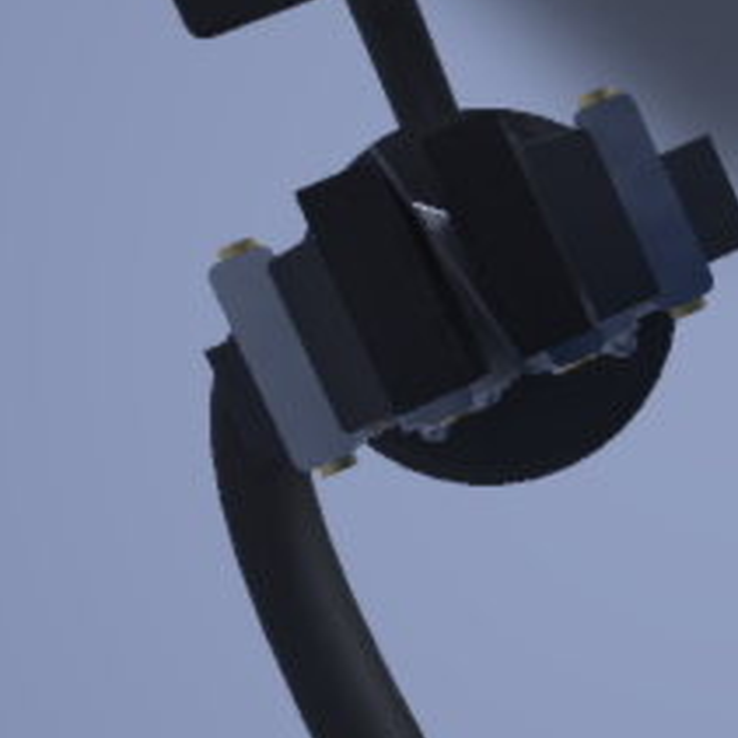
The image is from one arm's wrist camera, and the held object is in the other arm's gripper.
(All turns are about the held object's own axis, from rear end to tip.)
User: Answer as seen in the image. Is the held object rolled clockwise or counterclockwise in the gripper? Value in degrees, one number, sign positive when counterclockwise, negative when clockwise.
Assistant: 10.0
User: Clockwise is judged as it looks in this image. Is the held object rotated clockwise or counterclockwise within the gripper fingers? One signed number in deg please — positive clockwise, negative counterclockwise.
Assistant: -10.0
